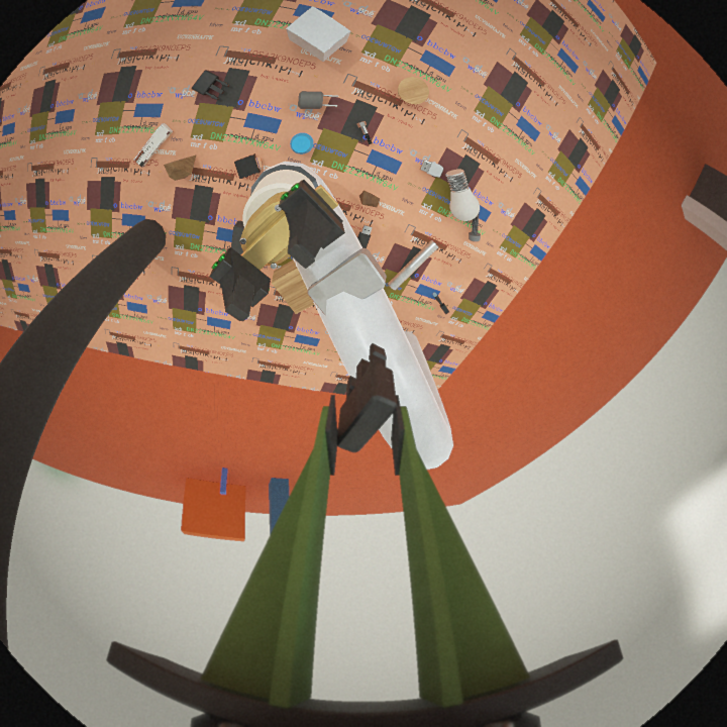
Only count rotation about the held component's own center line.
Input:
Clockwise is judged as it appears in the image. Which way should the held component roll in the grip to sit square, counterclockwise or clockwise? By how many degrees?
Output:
Counterclockwise, 30 degrees
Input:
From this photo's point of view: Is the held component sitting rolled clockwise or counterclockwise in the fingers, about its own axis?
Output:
Clockwise
